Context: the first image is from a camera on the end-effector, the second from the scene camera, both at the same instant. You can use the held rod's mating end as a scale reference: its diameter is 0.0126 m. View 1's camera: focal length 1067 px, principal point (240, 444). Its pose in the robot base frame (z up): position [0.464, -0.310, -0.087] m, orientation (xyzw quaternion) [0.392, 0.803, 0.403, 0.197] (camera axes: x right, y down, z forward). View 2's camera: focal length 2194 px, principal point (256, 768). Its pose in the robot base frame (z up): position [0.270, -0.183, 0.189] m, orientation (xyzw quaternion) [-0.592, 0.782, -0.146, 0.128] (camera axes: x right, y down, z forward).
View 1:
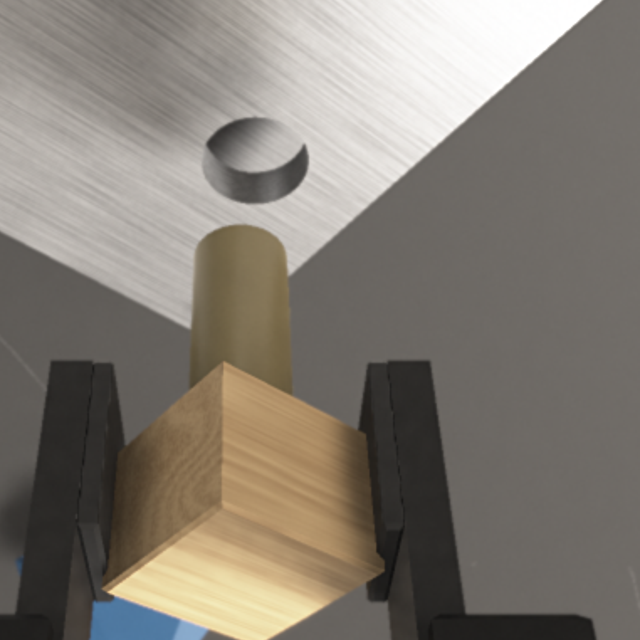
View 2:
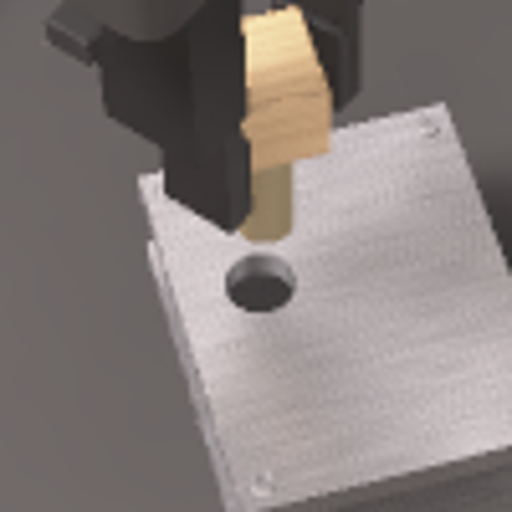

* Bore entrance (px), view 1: (255, 162)
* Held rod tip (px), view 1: (240, 260)
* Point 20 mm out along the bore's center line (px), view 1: (256, 258)
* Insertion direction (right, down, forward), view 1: [0.00, -0.80, 0.60]
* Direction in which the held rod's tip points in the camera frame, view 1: [0.00, -0.80, 0.60]
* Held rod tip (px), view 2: (264, 219)
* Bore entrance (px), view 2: (260, 283)
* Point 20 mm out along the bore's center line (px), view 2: (257, 227)
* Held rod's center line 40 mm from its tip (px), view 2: (261, 93)
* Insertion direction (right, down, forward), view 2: [0.03, 0.38, 0.92]
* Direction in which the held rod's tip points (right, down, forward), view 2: [0.02, 0.37, 0.93]
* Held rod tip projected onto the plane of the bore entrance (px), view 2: (267, 276)
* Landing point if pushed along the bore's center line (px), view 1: (240, 161)
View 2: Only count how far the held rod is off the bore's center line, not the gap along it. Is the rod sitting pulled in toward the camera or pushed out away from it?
Pushed out away from the camera, 1.6 mm.
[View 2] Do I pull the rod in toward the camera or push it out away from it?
Pull it in toward the camera, 1.6 mm.
